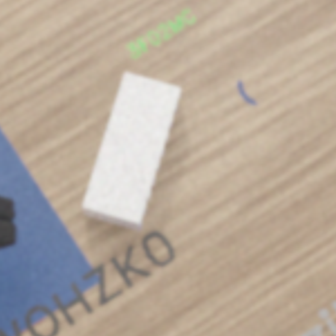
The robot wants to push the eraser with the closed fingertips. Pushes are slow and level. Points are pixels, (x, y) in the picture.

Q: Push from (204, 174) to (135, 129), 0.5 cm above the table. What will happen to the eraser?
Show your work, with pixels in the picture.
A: In the picture, it goes mostly left.
The center of mass is at (132, 151).
The push's line passes above the center of mass.
Pushing left, above the center of mass, turns it counterclockwise.
Answer: It slides, and turns counterclockwise by about 20° (seen from above).
